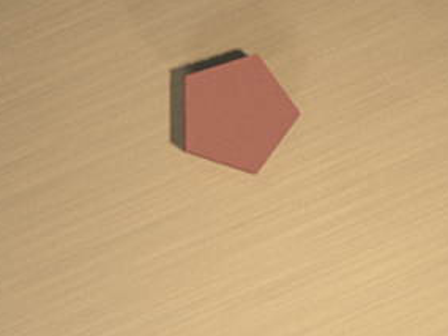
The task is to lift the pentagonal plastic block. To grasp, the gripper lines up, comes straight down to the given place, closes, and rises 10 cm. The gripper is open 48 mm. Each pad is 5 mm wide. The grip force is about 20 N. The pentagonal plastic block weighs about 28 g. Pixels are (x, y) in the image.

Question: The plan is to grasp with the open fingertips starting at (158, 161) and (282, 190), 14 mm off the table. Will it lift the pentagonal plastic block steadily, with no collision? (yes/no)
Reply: no
